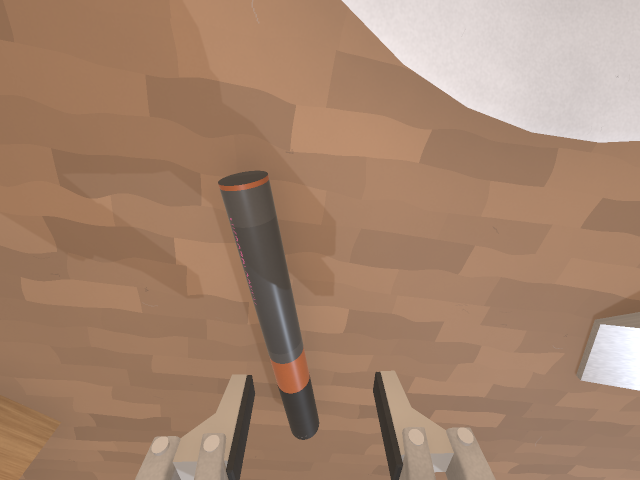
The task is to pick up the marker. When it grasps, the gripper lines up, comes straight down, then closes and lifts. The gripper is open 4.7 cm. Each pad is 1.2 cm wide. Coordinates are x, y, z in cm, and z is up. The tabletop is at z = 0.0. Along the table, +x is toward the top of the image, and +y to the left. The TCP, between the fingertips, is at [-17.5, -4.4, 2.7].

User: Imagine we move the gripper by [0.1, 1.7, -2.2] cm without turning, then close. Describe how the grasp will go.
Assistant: It's held firmly, and lifts cleanly.
